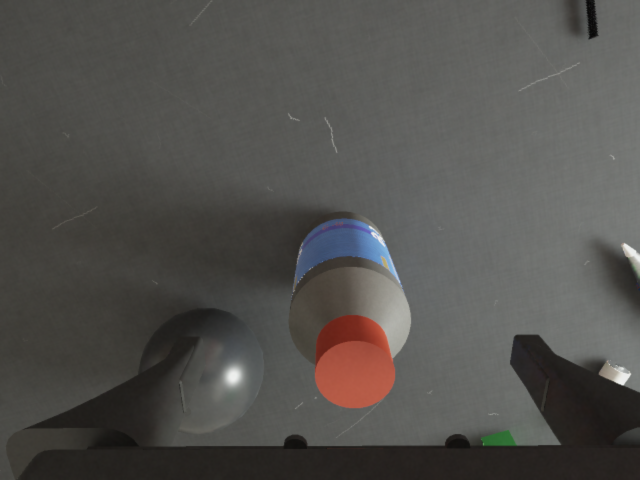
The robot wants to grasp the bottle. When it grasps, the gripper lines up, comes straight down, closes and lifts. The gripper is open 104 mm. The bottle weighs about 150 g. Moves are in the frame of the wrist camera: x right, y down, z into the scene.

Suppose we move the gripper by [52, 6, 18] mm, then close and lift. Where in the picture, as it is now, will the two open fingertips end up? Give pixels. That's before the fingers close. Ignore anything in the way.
[353, 354] and [627, 353]

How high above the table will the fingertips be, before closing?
104 mm

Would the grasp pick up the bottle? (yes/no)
no

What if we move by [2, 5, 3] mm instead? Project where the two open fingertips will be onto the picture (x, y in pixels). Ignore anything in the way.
[212, 362] and [513, 360]

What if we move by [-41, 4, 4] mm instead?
[90, 359] and [386, 358]
